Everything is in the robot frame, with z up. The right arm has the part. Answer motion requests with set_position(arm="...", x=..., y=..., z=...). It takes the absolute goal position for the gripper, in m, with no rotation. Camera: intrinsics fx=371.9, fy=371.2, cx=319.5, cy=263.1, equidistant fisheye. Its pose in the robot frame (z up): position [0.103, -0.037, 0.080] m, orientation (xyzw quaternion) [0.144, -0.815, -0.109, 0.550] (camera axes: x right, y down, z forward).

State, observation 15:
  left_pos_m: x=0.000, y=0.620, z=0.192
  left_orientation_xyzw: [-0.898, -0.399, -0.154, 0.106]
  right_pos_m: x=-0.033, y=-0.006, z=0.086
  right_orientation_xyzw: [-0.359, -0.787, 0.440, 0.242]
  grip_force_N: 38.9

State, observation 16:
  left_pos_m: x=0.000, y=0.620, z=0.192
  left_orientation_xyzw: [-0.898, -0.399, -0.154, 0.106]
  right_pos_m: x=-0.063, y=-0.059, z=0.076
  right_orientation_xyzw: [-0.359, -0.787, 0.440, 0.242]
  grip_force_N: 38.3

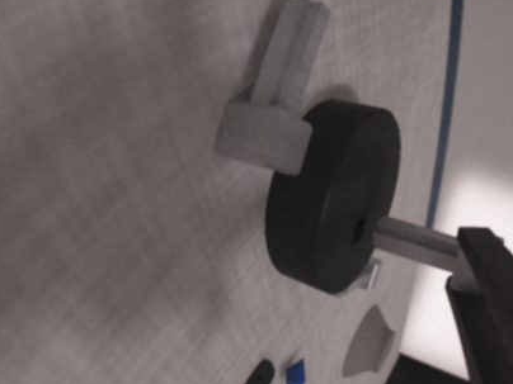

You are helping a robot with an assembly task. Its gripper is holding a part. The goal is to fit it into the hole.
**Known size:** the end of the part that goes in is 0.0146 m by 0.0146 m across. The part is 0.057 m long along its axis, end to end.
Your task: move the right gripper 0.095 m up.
set_position(arm="right", x=-0.063, y=-0.059, z=0.171)
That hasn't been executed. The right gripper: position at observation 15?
x=-0.033, y=-0.006, z=0.086
